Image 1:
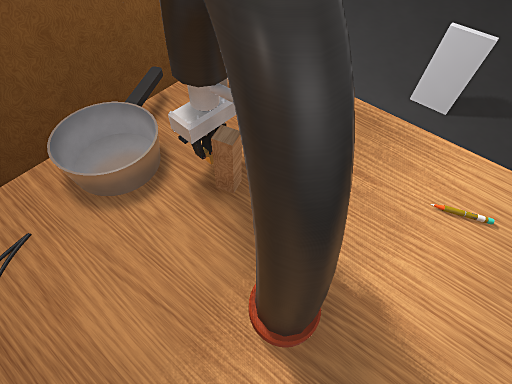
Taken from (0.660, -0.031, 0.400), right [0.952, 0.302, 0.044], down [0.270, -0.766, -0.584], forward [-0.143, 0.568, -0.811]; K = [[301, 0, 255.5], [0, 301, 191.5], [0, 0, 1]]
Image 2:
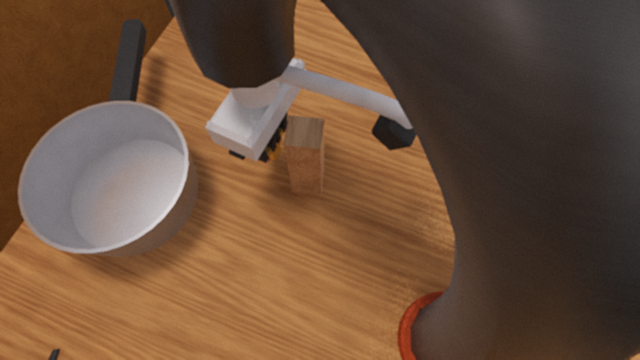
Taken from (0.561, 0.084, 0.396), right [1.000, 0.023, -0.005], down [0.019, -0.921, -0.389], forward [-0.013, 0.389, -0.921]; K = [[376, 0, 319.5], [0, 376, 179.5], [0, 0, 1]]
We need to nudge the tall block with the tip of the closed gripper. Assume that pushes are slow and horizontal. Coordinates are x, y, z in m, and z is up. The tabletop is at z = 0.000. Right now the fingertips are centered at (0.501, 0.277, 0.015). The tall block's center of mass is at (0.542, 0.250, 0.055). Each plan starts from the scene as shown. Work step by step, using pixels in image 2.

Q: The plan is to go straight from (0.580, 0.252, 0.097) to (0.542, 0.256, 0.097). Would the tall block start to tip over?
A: Center of mass: (306, 159)
Path: (346, 138) to (305, 134)
The push is 0.097 m up, and the edge of the base is 0.017 m past the center of mass.
Tipping takes table friction over about 0.2, and most tables have more.
Answer: Yes.

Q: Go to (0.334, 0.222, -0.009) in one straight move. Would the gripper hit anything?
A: Path of the gripper's tip: (272, 153) to (126, 202)
Height above the table: 0.015 m to -0.009 m
After 0.060 m, a finger hits the pan at (186, 166).
Answer: Yes
